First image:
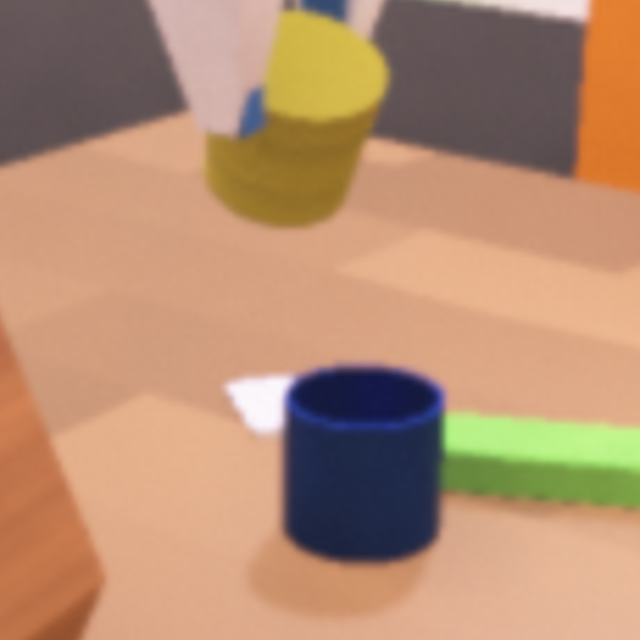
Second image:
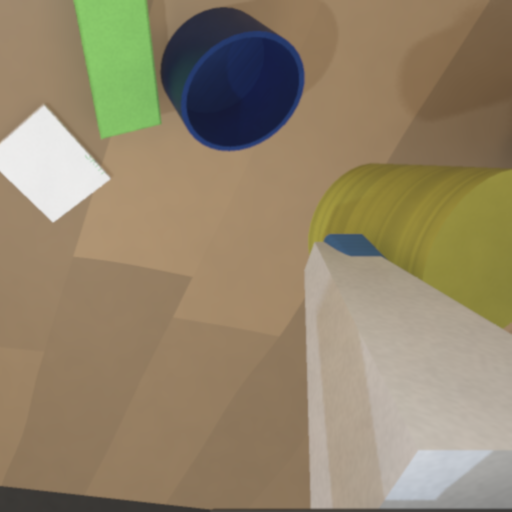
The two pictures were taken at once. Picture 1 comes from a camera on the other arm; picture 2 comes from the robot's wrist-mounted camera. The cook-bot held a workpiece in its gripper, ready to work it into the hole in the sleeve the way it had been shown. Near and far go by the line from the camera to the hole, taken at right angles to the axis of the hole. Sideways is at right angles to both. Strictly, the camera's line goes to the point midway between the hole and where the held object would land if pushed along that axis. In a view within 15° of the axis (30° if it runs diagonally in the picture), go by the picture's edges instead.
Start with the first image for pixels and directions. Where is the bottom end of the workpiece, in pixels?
(276, 178)

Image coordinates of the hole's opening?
(364, 395)

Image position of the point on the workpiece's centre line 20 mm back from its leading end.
(296, 82)

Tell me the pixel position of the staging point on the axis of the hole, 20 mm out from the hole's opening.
(366, 288)

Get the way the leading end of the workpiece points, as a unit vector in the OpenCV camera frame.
[-0.18, 0.69, 0.70]

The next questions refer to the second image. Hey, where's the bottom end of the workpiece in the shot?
(360, 226)

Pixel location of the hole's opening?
(241, 95)

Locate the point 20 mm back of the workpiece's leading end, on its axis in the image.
(467, 253)

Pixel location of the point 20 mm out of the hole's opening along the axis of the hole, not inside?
(271, 127)

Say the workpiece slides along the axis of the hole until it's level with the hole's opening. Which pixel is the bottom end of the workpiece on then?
(280, 139)

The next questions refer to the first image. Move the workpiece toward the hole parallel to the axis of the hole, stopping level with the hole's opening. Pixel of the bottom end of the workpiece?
(275, 408)

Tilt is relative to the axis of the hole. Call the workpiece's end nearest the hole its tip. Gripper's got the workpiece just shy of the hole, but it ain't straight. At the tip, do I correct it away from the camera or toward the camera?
Toward

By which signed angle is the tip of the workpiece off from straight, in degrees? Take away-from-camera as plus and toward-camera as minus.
+23°

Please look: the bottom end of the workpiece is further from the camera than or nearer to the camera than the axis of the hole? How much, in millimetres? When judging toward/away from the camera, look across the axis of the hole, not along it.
Nearer, 6.4 mm

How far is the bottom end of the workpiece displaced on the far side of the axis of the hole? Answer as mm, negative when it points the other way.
-6.4

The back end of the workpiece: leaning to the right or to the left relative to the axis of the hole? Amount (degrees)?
Right, 10°

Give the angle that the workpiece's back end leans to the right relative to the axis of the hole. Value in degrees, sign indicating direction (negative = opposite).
+10
